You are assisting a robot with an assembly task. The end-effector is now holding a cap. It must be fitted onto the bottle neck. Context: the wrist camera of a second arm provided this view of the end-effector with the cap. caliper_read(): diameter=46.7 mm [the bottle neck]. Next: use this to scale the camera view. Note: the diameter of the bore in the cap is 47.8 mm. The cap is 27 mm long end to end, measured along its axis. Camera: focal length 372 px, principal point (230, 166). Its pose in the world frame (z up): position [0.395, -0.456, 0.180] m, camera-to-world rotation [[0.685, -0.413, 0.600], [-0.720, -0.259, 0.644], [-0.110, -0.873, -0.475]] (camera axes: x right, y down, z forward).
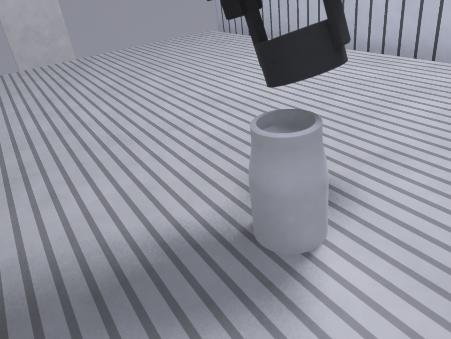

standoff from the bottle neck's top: 26.3 mm
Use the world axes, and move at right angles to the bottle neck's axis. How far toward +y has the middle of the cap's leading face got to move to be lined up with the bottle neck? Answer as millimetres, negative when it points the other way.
3.7
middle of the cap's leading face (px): (306, 73)
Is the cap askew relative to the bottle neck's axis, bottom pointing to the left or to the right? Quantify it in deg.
right, 14°
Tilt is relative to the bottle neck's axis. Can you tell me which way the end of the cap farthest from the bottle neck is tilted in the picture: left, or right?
Left
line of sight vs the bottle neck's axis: 68°
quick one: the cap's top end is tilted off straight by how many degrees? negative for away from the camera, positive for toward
-9°
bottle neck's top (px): (285, 121)
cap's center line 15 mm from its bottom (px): (300, 50)
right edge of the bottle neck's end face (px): (321, 119)
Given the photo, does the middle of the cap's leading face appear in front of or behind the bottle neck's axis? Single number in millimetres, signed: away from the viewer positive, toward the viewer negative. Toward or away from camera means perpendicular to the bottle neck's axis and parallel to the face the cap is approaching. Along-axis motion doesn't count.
13.5
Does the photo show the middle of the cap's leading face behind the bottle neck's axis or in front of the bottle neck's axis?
behind
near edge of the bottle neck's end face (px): (284, 135)
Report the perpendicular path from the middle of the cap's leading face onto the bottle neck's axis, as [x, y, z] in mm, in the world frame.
[-19.2, 3.7, 0.0]
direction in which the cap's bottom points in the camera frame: [0.33, 0.90, 0.28]
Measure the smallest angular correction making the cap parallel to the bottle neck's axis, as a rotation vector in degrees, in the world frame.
[17, 1, 0]
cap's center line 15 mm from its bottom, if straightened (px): (306, 49)
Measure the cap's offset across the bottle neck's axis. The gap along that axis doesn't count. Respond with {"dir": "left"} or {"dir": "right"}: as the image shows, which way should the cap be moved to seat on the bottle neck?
{"dir": "left"}
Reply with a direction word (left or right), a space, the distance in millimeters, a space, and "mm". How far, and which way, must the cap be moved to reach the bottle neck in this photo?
left 14.1 mm
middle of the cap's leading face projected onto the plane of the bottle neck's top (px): (307, 112)
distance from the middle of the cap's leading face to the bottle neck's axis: 19.5 mm
